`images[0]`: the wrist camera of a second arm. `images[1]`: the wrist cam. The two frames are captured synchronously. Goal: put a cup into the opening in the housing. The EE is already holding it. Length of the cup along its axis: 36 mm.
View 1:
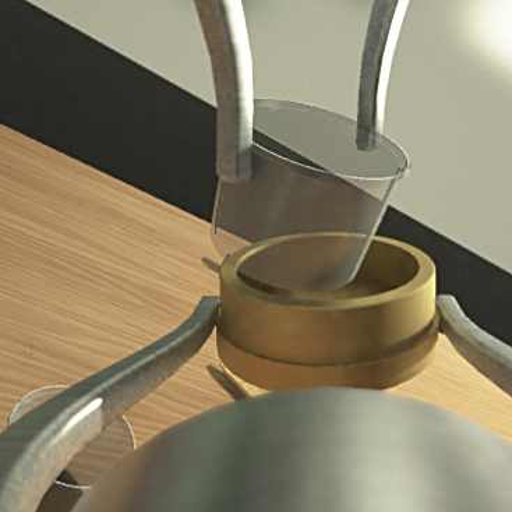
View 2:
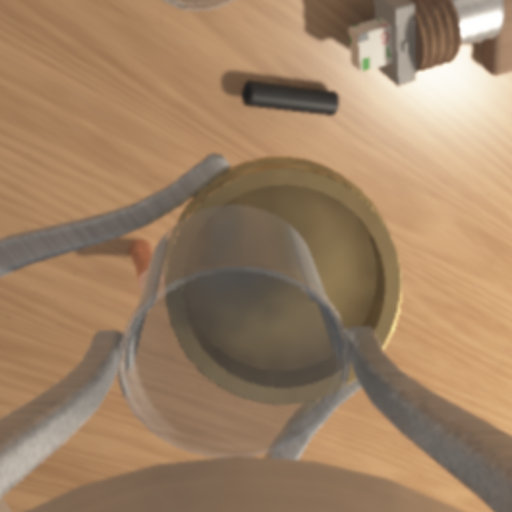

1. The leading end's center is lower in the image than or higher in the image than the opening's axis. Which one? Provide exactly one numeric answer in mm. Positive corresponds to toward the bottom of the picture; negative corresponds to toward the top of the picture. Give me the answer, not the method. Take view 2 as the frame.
-4
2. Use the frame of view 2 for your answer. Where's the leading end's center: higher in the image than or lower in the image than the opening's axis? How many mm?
4 mm higher
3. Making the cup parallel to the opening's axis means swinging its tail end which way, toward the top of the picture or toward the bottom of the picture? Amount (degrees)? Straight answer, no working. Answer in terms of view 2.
20 degrees up
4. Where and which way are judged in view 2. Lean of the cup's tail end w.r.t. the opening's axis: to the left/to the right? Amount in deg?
1 degree right
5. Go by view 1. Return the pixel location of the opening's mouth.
(327, 263)
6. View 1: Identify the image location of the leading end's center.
(285, 245)
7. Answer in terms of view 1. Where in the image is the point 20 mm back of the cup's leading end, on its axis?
(304, 185)
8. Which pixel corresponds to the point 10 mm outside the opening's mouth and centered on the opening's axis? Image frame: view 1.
(327, 232)
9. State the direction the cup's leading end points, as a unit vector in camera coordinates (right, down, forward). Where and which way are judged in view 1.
[-0.29, 0.90, 0.32]
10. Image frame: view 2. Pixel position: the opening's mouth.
(284, 286)
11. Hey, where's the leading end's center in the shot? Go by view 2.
(231, 279)
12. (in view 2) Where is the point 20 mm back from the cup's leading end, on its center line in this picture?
(233, 324)
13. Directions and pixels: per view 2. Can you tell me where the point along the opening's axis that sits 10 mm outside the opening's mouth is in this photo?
(286, 295)
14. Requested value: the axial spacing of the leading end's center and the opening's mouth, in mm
9
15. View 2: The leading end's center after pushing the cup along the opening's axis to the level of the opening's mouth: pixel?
(231, 271)
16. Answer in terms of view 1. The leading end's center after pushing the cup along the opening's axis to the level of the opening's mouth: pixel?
(286, 274)
